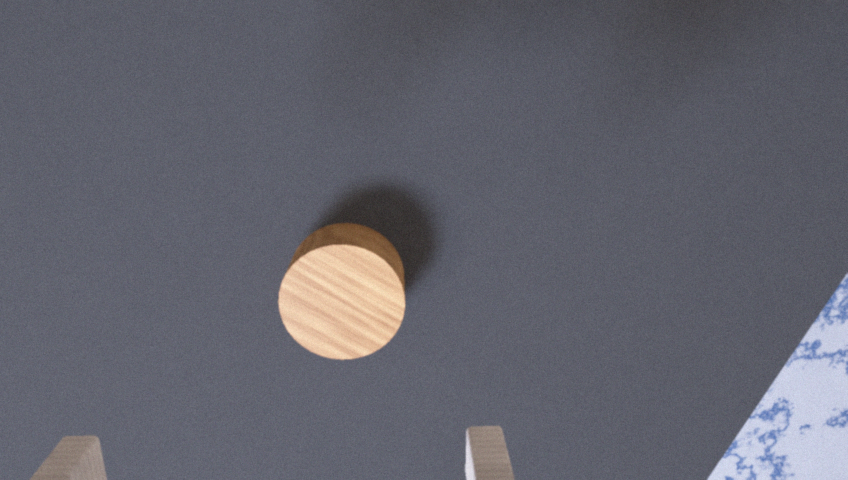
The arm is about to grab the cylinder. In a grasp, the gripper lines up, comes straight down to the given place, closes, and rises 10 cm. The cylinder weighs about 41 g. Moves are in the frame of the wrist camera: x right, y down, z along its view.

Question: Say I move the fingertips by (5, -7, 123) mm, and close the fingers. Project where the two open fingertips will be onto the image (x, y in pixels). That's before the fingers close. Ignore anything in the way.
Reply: (245, 354) and (458, 350)

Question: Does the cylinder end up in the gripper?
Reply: No.
